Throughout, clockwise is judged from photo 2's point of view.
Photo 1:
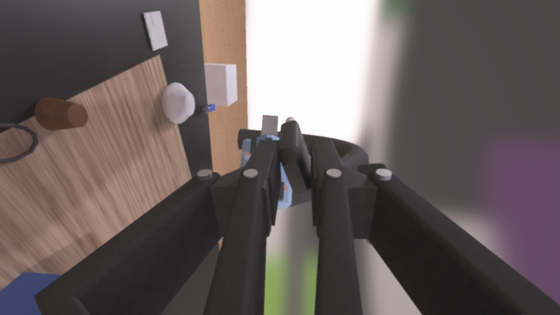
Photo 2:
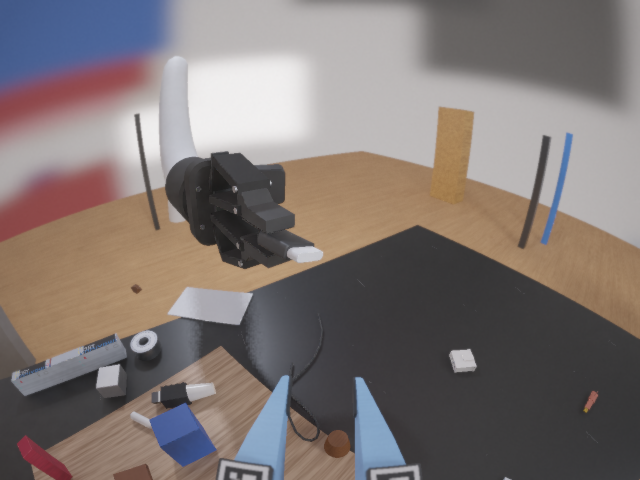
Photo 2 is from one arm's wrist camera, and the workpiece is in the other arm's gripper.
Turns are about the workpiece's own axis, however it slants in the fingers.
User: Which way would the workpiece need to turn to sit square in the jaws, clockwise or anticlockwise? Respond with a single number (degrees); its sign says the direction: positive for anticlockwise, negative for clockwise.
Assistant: 15
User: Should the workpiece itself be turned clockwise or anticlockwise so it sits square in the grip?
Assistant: Anticlockwise
